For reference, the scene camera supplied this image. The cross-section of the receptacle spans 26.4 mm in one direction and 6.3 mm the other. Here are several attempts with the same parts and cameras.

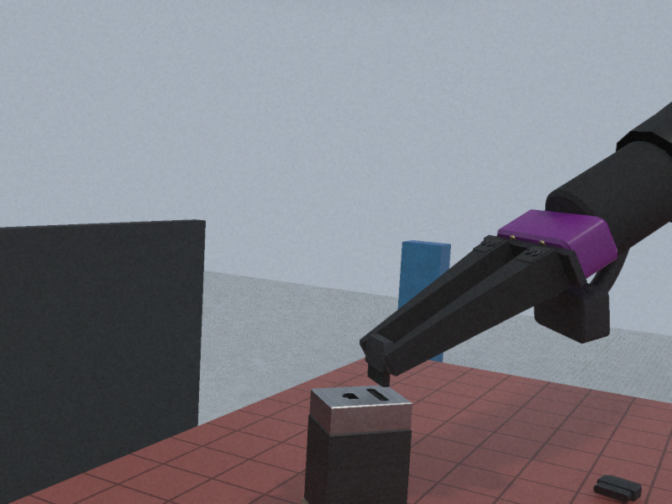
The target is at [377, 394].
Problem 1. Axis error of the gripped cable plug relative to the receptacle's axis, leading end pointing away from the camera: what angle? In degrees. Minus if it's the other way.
0.0
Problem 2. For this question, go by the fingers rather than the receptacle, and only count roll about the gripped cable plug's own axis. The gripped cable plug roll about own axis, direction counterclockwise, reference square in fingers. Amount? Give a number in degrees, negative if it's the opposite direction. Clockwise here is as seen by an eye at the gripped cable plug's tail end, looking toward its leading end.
0.0
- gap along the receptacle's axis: 8.6 mm

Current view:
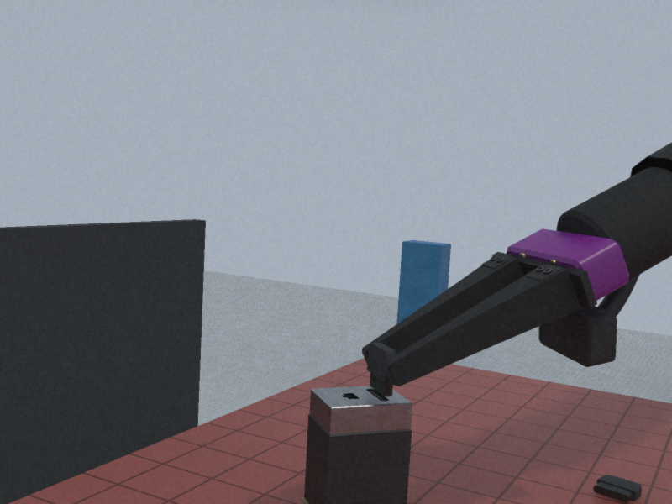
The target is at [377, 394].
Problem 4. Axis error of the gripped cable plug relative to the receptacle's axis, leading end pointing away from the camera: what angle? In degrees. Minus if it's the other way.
-0.7
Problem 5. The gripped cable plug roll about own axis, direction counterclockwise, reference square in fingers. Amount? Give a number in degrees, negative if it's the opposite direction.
0.0
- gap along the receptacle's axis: 5.2 mm

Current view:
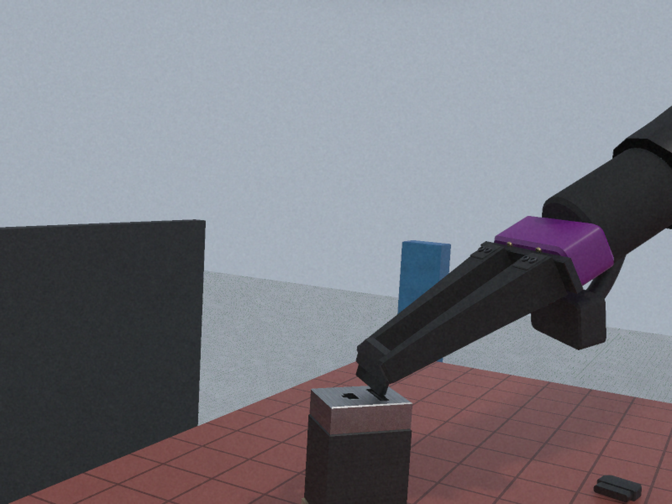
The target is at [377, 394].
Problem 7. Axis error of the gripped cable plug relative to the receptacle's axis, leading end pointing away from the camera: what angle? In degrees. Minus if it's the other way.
16.4
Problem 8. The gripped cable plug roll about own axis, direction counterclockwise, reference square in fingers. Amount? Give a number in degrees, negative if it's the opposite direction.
23.6
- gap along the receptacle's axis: 4.5 mm

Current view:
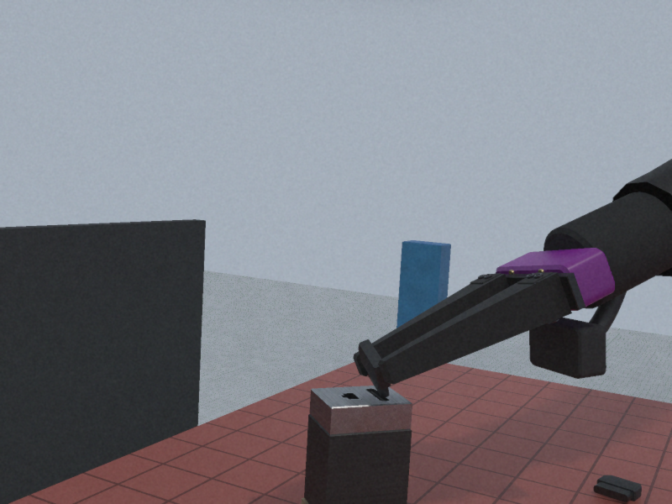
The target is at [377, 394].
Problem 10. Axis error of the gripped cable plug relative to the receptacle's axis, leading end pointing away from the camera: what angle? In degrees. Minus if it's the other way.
33.5
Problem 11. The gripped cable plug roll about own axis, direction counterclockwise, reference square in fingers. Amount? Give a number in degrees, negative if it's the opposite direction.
-10.9
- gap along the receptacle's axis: 7.2 mm

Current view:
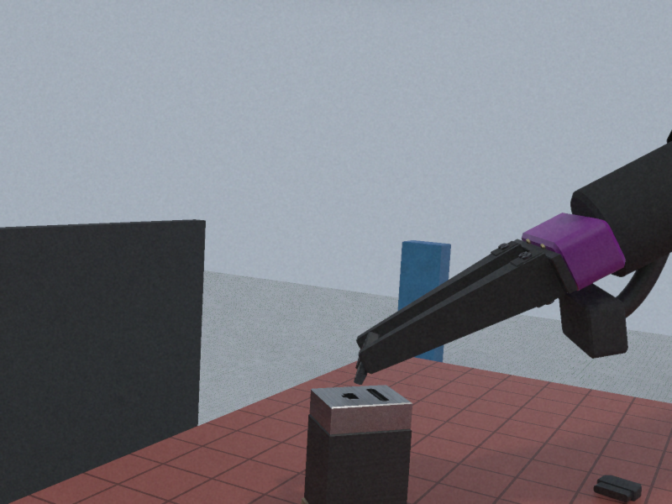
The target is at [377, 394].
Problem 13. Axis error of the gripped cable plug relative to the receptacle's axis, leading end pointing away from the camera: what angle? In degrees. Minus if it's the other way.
-31.5
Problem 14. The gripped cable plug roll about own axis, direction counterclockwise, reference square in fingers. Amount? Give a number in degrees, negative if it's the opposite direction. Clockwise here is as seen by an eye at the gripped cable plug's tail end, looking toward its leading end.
-4.4
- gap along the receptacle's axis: 10.5 mm
